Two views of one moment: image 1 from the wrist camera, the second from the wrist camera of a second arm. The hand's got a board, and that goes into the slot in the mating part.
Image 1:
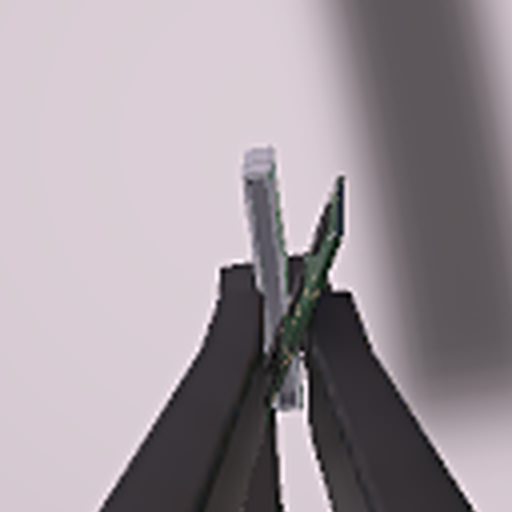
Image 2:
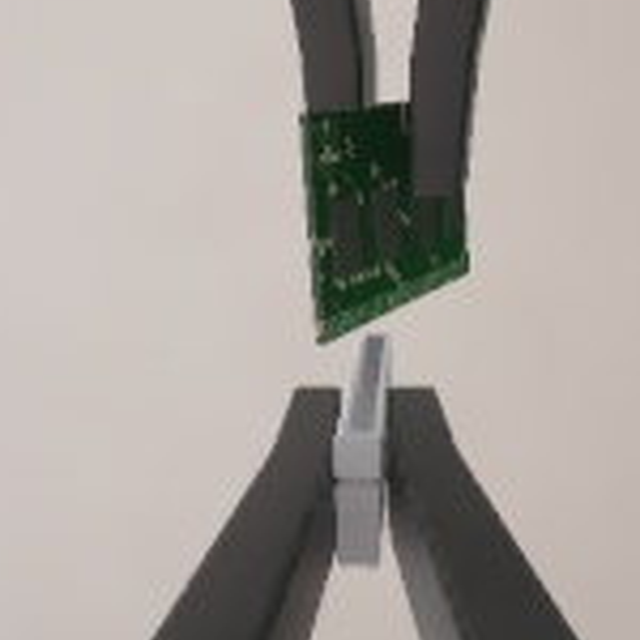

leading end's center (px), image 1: [295, 291]
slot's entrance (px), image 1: [273, 298]
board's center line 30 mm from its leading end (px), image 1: [286, 353]
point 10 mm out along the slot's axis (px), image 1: [273, 316]
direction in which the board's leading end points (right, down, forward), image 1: [0.07, -0.25, 0.97]
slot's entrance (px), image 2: [368, 375]
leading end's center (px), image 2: [402, 305]
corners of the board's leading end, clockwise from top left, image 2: [318, 343], [460, 274], [467, 274], [327, 344]
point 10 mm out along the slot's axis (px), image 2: [369, 323]
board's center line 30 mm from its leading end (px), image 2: [392, 144]
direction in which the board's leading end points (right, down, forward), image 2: [0.07, 0.99, 0.12]
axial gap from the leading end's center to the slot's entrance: 11.9 mm
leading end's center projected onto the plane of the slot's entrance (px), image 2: [401, 366]
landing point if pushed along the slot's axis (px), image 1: [295, 271]
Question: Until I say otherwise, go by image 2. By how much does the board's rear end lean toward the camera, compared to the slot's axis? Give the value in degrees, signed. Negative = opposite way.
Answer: 0
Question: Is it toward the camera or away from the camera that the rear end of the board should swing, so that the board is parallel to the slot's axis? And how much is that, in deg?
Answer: 0°
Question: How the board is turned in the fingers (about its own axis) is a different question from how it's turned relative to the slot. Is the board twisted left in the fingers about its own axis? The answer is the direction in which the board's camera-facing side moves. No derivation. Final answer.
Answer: yes
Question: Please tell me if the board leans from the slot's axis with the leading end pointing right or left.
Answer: right
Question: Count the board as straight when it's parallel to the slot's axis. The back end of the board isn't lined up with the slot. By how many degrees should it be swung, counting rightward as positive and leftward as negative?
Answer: +4°
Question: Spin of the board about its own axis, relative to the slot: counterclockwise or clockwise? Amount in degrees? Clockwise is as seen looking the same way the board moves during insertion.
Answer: clockwise, 27°
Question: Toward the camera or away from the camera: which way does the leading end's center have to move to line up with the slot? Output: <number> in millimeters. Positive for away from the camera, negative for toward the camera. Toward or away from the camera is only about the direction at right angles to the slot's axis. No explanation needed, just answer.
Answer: -6.2
